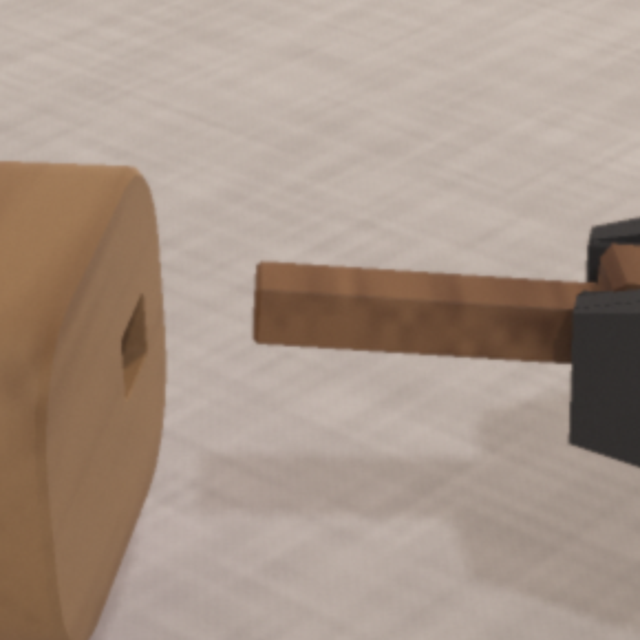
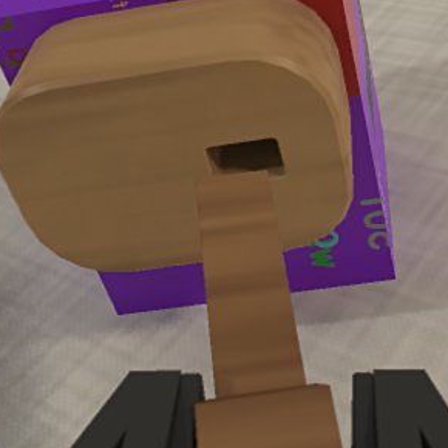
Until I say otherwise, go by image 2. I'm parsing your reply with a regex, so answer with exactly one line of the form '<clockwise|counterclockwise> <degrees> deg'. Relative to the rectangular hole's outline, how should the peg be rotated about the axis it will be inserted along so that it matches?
counterclockwise 10 deg
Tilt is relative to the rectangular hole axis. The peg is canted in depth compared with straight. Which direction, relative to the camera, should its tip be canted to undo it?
Away from the camera
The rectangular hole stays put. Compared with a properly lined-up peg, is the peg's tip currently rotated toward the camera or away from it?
The tip is rotated 3° toward the camera.
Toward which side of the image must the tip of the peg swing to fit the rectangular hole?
Right
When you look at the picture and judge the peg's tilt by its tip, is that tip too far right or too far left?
The tip is too far left.
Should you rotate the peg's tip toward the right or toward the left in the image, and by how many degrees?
Toward the right, 10°
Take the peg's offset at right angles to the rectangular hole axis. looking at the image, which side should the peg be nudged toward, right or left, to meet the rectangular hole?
right
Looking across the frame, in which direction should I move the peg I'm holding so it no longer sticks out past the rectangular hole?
To the right.
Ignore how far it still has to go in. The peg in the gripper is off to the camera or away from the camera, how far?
To the camera, 5 mm.
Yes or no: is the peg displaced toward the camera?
Yes
